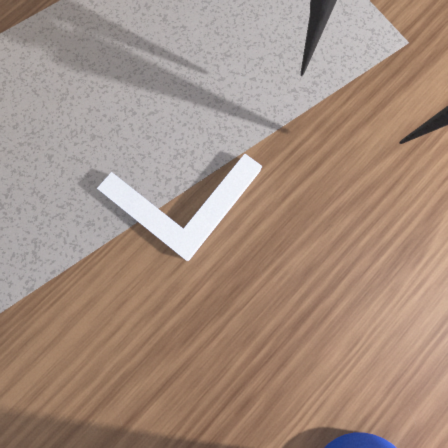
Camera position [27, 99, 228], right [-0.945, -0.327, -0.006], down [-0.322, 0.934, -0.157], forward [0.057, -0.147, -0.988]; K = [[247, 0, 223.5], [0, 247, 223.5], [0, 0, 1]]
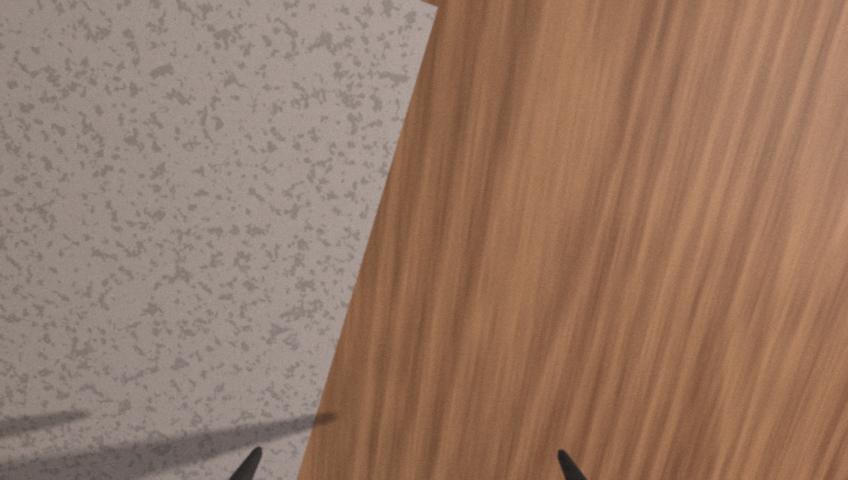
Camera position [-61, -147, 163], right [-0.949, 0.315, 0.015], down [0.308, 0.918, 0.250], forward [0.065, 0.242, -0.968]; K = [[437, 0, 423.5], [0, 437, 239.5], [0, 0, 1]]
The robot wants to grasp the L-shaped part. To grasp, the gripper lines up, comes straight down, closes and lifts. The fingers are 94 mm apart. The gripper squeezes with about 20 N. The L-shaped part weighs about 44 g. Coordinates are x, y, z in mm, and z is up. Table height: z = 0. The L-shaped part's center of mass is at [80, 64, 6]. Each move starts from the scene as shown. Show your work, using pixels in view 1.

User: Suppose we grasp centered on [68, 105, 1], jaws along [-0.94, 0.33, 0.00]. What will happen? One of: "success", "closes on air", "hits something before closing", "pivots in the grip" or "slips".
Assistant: Open fingertips: [142, 223] and [221, 287]
Their height above the table: 1 mm
Way in: a finger hits the L-shaped part at [137, 219].
Answer: hits something before closing

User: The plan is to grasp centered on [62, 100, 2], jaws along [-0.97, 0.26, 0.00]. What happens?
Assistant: Open fingertips: [147, 223] and [232, 282]
Their height above the table: 2 mm
Way in: a finger hits the L-shaped part at [143, 219].
Answer: A finger hits the L-shaped part on the way in.
